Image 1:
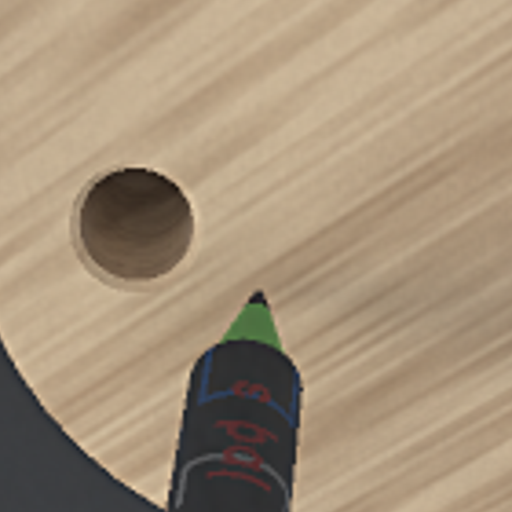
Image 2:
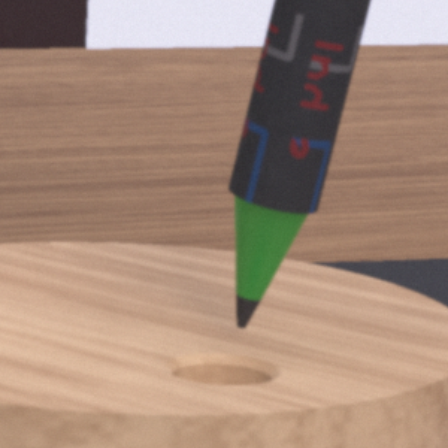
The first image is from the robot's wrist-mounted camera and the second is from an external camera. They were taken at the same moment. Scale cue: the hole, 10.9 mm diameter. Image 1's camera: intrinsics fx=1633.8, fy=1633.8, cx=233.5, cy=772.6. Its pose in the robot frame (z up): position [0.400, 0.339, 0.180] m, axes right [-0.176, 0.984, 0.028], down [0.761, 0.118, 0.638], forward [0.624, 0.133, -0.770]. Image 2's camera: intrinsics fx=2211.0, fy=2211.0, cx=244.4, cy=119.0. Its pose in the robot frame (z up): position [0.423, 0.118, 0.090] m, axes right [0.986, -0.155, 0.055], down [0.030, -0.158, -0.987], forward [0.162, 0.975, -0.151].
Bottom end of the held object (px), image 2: (241, 327)
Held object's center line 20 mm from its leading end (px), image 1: (241, 419)
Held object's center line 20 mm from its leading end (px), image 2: (282, 159)
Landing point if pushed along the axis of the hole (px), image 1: (258, 288)
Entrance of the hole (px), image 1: (136, 229)
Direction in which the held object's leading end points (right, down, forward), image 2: [-0.23, 0.95, 0.21]
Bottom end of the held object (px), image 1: (258, 295)
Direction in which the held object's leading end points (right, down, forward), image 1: [0.09, -0.74, 0.66]
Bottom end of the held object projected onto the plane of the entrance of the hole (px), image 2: (240, 340)
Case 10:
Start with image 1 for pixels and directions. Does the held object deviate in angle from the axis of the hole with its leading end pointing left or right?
Right
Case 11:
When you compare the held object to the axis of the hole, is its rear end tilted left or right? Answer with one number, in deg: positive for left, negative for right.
7
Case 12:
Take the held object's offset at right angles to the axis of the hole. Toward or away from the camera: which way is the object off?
Away from the camera
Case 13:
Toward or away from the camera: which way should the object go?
Toward the camera
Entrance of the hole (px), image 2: (222, 369)
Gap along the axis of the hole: 1 mm
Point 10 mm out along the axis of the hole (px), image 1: (134, 271)
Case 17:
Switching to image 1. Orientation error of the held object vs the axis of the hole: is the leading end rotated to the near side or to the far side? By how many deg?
9 deg to the near side
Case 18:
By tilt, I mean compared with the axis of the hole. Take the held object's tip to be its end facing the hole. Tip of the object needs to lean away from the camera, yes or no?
Yes
